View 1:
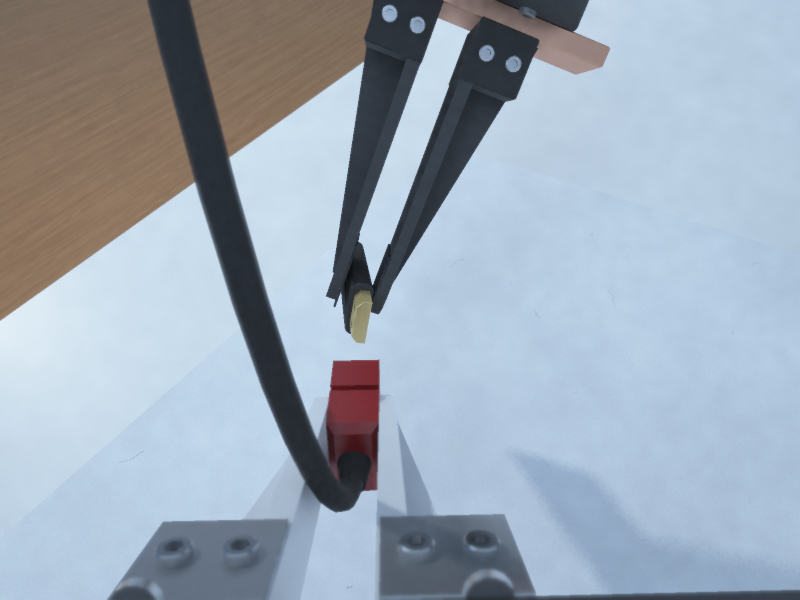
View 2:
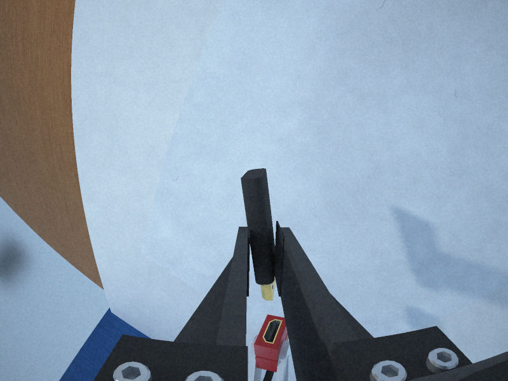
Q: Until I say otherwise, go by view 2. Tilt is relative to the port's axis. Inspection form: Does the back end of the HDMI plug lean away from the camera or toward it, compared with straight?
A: The back end leans 8° away from the camera.
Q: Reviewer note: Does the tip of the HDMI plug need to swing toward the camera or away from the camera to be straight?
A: The tip needs to swing 8° away from the camera.
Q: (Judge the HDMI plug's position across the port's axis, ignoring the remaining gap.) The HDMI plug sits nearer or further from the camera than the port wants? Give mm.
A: Nearer, 2 mm.
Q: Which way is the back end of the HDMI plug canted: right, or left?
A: It's canted left.
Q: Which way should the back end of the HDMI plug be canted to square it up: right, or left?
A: It should be canted right.
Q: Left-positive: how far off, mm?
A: 1 mm
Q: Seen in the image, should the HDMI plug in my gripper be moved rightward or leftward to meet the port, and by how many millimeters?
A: Rightward, 1 mm
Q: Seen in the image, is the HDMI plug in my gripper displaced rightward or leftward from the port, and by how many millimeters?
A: Leftward, 1 mm
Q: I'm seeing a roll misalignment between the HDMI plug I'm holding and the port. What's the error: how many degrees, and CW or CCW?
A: 11° CCW
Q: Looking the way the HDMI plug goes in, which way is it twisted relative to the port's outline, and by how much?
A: Counterclockwise, 11°
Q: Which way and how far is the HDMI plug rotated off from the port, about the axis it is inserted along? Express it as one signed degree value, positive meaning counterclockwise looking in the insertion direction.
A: +11°
